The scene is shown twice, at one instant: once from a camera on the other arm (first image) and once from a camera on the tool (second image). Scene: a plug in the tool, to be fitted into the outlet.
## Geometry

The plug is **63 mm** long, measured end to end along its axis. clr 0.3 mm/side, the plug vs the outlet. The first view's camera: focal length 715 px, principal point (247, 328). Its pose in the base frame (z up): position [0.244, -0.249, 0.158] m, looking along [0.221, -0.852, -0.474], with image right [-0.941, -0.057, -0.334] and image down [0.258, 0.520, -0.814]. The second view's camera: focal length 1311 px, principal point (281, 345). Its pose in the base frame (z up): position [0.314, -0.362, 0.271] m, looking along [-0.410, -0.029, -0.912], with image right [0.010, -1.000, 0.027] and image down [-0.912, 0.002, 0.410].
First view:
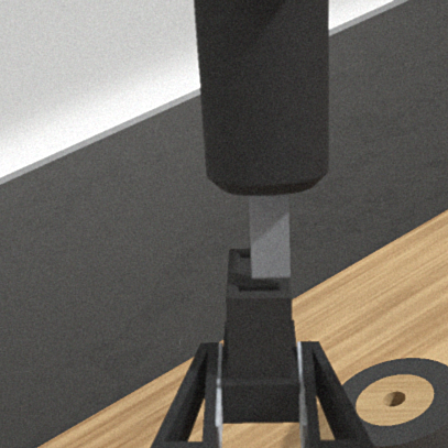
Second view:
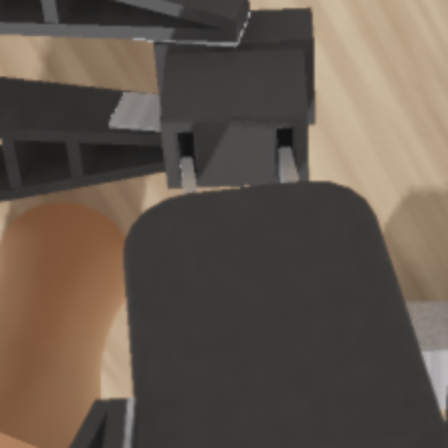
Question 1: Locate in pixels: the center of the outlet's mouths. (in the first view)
(258, 270)
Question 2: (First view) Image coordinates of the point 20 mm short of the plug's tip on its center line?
(266, 148)
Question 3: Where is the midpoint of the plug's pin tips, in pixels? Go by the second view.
(236, 171)
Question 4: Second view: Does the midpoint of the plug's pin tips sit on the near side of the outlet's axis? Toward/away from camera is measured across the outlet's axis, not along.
No
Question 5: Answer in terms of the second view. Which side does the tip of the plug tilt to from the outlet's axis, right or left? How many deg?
6° left
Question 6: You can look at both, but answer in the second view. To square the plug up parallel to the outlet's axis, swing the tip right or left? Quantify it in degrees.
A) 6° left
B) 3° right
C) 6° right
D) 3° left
C
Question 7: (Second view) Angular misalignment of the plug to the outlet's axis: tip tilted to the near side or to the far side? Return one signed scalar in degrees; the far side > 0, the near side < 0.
2
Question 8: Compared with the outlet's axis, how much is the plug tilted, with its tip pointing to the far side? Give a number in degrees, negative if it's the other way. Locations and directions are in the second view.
2
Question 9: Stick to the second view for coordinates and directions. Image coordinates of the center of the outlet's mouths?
(236, 153)
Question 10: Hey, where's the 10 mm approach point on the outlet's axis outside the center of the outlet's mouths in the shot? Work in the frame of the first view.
(257, 216)
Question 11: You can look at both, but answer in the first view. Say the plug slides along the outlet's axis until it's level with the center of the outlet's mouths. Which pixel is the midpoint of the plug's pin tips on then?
(270, 270)
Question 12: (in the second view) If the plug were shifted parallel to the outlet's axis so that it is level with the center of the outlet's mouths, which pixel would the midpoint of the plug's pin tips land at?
(236, 167)
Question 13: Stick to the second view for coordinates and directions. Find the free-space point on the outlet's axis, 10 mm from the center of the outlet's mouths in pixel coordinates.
(236, 199)
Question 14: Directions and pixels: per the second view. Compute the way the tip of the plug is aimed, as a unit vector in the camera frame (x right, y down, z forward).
[-0.13, -0.65, 0.75]
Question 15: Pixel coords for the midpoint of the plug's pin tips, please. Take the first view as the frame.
(270, 264)
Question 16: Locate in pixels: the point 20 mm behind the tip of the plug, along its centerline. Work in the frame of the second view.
(254, 263)
